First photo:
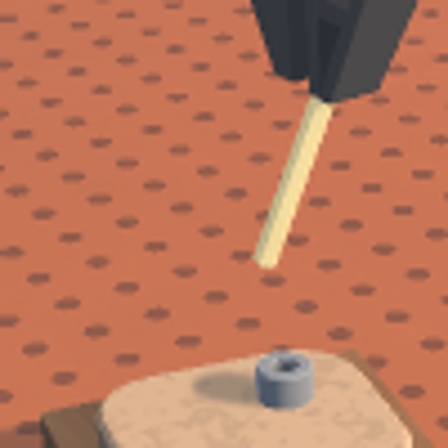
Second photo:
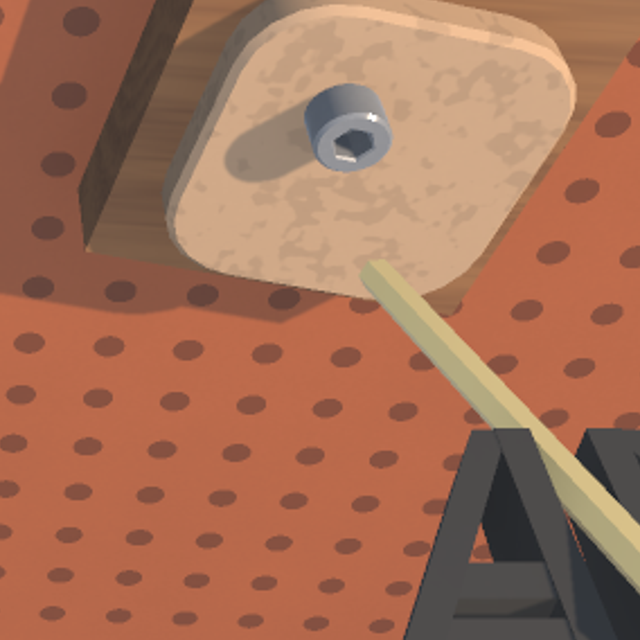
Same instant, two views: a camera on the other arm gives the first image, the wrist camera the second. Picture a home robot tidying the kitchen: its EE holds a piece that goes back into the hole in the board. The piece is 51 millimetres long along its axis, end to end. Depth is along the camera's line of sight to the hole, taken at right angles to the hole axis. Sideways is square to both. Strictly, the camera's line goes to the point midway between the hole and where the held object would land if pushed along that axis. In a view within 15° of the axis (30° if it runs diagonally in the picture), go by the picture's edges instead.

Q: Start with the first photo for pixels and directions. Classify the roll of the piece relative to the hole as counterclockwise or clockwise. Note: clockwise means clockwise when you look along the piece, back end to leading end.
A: Counterclockwise
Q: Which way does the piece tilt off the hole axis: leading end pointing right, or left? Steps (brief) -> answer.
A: Leading end at (263, 263)
20 mm back along its center line: (310, 133)
If it were straight, that would be at (258, 127)
The difference has a component of 52.3 px right
At about 7.62 px/mm, that's 52.3 / 7.62 = 6.9 mm
Its back end leans asin(6.9 / 20) = 20° that way, so its leading end points left
Final answer: Left
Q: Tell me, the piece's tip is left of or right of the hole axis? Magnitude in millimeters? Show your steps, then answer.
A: Leading end at (263, 263), hole at (284, 364)
Gap along the axis ≈ 15.9 mm
Pushed straight in, it lands at (268, 364)
Its miss has a component of 15.9 px left
Scale that way ≈ 7.2 px/mm
Offset = 15.9 / 7.2 = 2.2 mm
Final answer: 2.2 mm left
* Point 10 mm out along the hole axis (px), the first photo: (281, 301)
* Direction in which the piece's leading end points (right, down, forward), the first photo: [-0.35, 0.81, 0.46]
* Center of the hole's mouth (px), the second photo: (353, 145)
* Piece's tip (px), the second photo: (374, 272)
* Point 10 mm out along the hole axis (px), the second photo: (376, 214)
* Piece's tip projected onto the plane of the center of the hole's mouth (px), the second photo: (337, 158)
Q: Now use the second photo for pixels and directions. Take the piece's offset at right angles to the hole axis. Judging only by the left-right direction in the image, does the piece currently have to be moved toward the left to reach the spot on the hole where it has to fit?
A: No
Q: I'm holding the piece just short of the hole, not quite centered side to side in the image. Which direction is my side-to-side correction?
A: Rightward.
